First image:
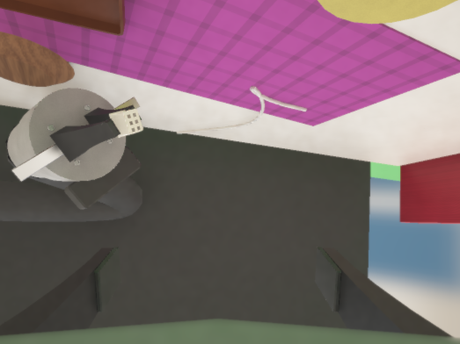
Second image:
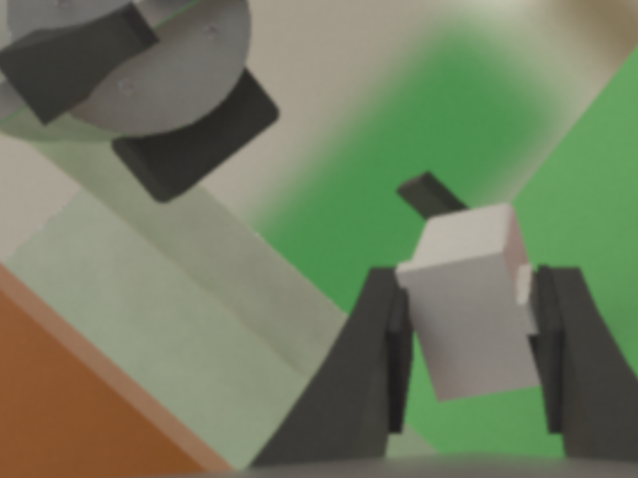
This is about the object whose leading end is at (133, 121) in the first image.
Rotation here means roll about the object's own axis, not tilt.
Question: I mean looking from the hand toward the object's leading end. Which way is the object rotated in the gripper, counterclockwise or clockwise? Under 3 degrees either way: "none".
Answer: Counterclockwise
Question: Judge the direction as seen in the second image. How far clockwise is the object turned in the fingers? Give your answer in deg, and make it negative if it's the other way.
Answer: -15
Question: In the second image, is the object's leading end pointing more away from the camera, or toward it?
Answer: Away
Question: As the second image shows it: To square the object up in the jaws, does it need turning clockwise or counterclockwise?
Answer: Clockwise
